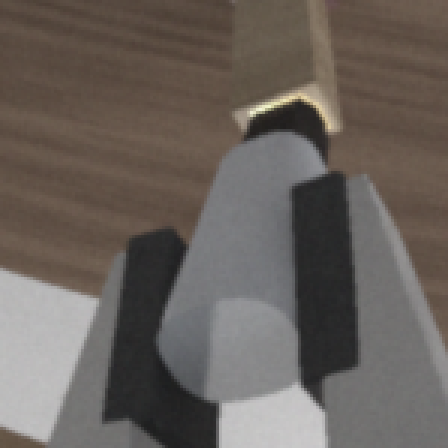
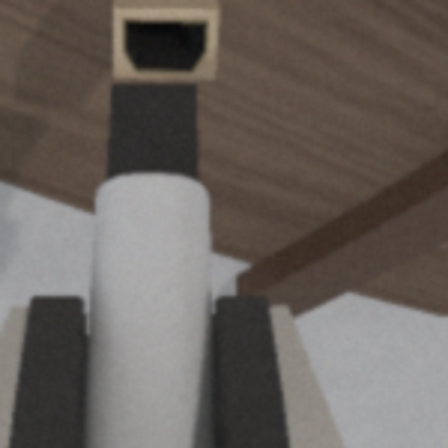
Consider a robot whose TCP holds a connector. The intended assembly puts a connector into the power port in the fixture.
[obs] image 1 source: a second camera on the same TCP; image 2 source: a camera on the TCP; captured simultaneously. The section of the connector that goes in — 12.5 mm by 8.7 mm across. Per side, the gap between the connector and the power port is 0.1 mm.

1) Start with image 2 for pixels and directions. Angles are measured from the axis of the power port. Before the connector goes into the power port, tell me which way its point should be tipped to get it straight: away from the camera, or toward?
Away

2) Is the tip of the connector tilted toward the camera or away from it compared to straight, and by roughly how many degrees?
Toward the camera, 18°

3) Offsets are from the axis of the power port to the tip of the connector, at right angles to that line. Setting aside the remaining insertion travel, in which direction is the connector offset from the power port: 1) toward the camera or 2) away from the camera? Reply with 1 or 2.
2

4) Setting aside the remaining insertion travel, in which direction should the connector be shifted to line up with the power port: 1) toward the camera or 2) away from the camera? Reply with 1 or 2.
1

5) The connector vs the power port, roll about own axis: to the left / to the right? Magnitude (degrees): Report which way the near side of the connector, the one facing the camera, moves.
1 deg left

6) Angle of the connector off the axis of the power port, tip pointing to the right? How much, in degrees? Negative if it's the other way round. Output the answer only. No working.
1
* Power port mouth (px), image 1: (286, 122)
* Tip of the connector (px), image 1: (284, 129)
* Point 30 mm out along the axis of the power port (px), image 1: (291, 246)
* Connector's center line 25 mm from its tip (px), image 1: (268, 199)
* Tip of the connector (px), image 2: (154, 101)
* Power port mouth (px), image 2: (165, 46)
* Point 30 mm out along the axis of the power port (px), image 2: (169, 159)
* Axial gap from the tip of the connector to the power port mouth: 8.2 mm
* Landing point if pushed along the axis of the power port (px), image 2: (153, 73)
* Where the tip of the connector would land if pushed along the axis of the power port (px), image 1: (283, 99)
